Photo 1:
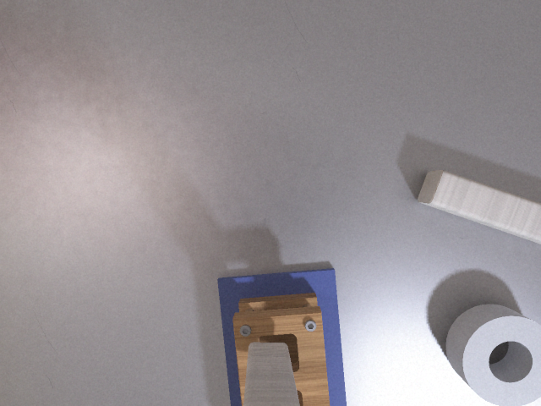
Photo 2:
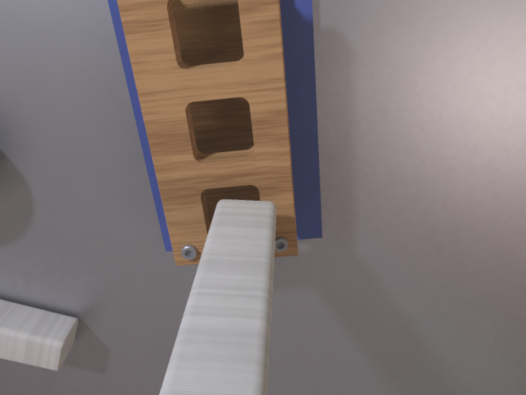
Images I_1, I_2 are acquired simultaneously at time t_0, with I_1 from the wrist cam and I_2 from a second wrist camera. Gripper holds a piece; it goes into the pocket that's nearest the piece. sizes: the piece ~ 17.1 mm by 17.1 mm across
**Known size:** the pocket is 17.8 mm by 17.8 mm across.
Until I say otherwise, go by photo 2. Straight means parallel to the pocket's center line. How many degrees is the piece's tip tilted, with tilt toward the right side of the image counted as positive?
3°

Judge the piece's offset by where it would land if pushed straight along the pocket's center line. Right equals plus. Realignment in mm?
-4.5 mm

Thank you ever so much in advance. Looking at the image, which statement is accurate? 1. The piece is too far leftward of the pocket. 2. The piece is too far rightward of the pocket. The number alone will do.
2

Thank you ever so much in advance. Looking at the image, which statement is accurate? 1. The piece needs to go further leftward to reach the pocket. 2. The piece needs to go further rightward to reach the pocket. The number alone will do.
1

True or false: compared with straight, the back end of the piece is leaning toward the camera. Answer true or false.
false

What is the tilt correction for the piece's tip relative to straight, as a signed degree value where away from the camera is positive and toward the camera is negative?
+4°

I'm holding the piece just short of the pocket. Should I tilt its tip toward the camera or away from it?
Away from the camera.

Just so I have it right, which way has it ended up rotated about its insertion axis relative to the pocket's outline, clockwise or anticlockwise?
Clockwise

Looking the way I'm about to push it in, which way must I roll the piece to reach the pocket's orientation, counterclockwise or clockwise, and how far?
Counterclockwise, 7°.

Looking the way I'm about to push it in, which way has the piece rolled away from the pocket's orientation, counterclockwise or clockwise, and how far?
Clockwise, 7°.
